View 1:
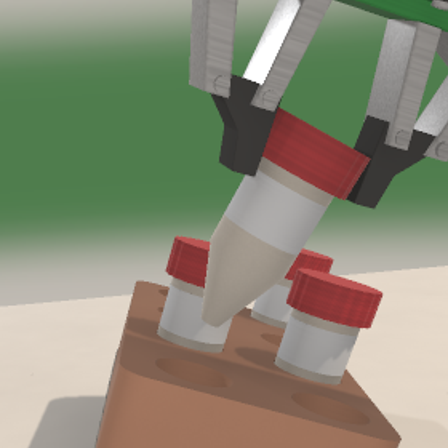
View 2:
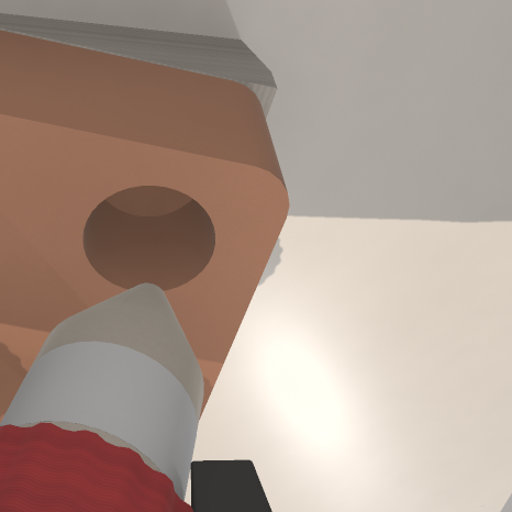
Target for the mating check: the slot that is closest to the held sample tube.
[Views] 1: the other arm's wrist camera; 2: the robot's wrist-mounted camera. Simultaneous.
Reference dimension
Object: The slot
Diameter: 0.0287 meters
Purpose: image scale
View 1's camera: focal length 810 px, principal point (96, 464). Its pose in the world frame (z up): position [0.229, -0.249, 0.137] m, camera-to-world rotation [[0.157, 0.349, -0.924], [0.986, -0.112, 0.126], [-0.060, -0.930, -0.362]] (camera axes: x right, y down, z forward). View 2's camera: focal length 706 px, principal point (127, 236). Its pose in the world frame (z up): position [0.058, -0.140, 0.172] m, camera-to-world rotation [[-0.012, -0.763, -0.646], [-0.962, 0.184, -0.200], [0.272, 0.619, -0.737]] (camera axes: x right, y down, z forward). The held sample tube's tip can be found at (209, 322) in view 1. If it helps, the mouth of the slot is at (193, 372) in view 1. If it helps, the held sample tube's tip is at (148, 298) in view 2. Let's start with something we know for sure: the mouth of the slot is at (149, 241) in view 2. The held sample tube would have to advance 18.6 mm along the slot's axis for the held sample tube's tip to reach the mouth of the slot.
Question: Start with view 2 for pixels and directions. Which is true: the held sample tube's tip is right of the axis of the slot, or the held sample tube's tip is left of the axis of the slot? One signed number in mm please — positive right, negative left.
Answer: -0.1
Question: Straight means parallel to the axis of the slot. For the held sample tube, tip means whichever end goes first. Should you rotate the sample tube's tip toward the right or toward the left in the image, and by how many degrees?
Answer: Toward the left, 11°
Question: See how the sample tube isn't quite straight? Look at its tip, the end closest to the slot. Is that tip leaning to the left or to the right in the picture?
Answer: Right
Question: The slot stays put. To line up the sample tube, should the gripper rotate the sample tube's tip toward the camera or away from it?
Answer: Rotate the tip 8° toward the camera.
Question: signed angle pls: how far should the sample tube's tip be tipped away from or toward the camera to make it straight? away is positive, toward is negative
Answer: -8°
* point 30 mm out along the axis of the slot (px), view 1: (219, 289)
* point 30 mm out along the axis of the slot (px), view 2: (149, 340)
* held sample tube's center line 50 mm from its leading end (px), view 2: (77, 498)
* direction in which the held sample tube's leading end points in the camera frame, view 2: [0.22, -0.46, 0.86]
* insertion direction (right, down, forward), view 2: [0.02, -0.59, 0.81]
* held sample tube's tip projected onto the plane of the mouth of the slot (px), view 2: (148, 241)
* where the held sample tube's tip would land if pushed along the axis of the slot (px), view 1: (194, 372)
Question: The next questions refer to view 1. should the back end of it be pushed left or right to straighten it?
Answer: left
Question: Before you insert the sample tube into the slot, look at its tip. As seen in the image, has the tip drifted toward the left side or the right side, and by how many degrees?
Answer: The left side, 13 degrees
